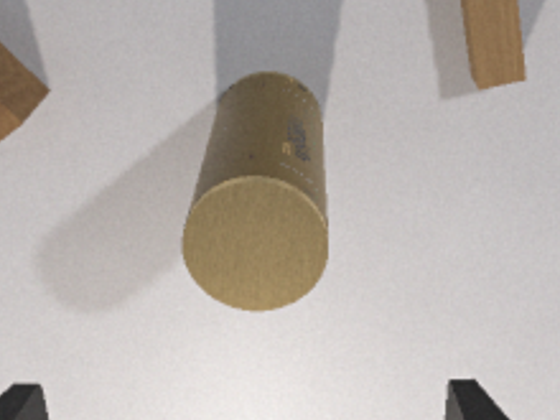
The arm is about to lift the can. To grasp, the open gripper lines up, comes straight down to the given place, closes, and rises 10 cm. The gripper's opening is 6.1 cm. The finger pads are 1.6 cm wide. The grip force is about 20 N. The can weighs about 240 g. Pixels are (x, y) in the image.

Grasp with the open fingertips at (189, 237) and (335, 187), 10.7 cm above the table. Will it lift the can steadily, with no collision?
Yes.
